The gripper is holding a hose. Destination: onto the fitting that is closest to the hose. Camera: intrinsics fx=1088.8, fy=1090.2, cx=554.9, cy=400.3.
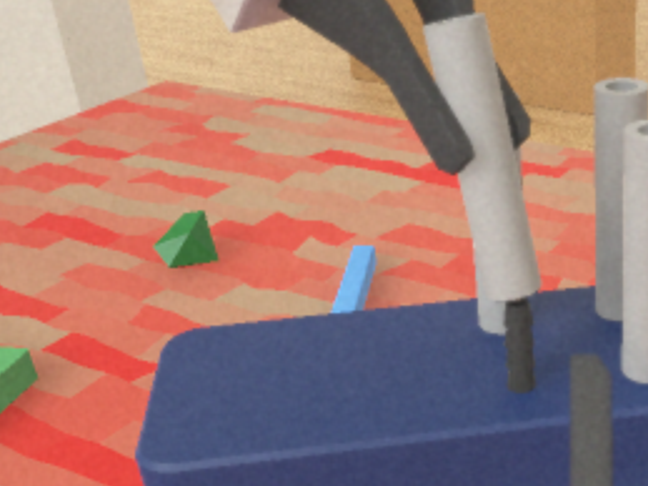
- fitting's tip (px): (517, 302)
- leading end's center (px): (514, 291)
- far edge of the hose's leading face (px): (514, 282)
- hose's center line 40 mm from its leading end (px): (459, 45)
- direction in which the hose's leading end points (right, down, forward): [0.19, 0.89, 0.41]
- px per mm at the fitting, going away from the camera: 2.8
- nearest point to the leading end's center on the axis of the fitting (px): (517, 296)
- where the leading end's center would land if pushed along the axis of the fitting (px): (514, 297)
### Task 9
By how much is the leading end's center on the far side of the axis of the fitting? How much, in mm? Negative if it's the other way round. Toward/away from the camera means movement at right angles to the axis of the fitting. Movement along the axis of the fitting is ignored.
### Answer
1.9
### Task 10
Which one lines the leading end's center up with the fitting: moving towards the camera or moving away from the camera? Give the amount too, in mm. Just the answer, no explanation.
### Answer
towards, 1.9 mm
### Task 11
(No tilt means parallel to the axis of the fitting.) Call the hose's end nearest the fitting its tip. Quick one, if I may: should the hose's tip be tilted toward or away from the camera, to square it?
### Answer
Away
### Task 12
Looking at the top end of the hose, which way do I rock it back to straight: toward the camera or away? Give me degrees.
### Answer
Toward the camera, 9°
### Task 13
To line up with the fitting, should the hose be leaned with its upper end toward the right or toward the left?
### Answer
Its upper end should be leaned toward the right.
